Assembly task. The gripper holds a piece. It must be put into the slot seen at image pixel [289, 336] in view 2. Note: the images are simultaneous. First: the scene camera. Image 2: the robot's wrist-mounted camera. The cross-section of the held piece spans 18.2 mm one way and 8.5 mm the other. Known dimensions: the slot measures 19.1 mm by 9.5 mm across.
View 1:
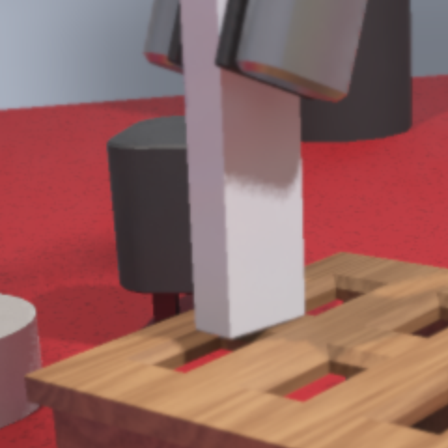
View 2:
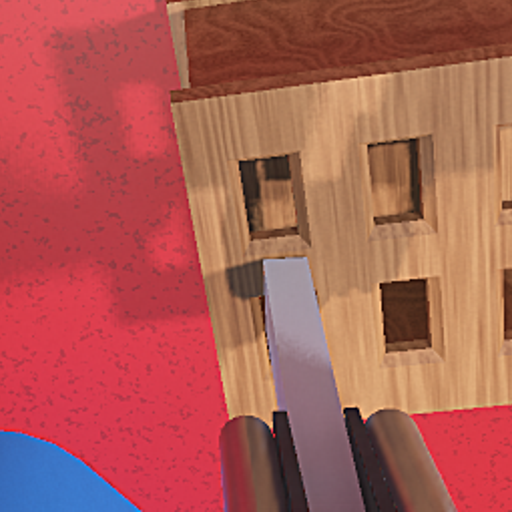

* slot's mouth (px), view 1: (202, 345)
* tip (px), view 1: (251, 323)
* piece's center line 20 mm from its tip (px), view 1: (247, 210)
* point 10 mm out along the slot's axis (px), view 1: (198, 288)
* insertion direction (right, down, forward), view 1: [0.03, 0.95, 0.31]
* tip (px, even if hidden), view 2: (286, 294)
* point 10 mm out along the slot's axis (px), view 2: (296, 376)
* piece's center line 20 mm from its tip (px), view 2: (300, 371)
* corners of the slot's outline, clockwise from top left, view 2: (260, 304), (307, 298), (316, 368), (271, 373)
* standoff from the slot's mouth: 0.5 mm
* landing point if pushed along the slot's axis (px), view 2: (285, 292)
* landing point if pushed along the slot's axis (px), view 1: (251, 326)

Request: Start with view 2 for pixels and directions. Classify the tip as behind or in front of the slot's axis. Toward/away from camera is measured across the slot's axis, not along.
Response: in front

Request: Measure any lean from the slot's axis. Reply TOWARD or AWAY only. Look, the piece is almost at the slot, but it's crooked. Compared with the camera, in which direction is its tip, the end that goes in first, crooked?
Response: AWAY

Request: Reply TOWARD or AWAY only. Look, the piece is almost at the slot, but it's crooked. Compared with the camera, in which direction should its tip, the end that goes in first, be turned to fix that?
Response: TOWARD

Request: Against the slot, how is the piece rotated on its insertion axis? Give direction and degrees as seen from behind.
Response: Clockwise 5°

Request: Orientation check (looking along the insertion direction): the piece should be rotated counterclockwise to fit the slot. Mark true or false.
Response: True
